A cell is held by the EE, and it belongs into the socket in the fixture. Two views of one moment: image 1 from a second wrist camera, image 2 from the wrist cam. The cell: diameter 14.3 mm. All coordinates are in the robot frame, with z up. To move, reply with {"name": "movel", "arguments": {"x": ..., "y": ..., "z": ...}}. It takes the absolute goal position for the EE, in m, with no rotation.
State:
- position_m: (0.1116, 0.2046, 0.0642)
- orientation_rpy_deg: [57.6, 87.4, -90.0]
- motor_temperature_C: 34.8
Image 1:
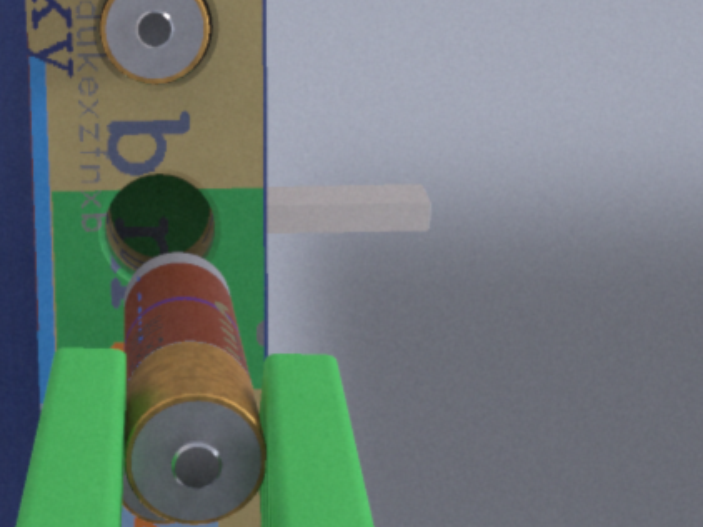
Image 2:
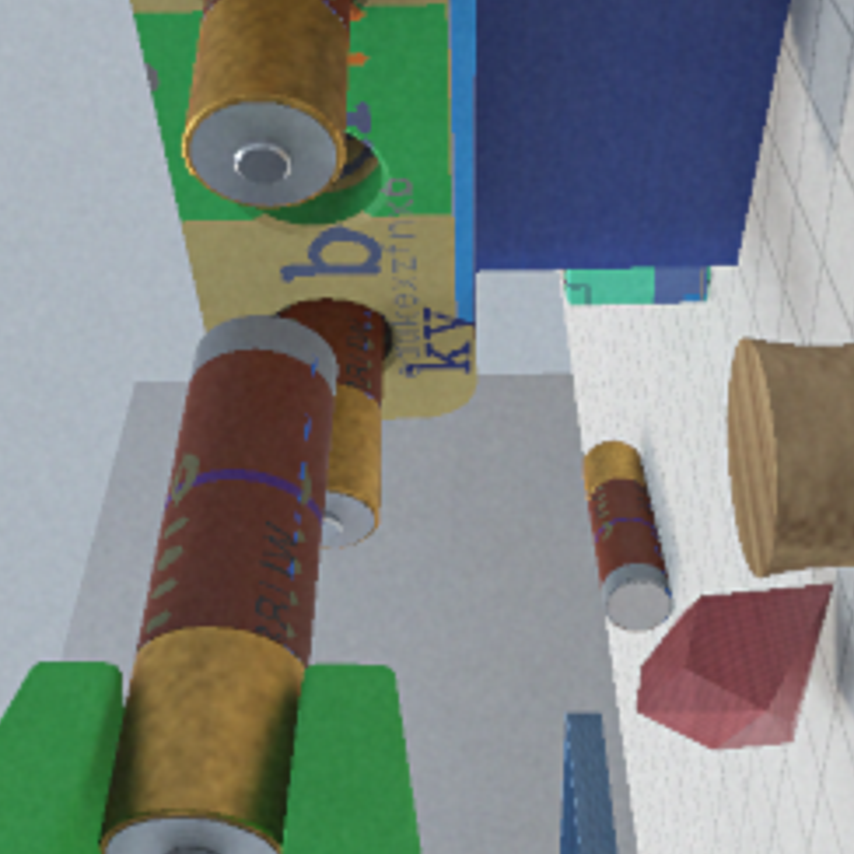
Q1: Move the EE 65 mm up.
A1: {"name": "movel", "arguments": {"x": 0.1116, "y": 0.2046, "z": 0.1292}}
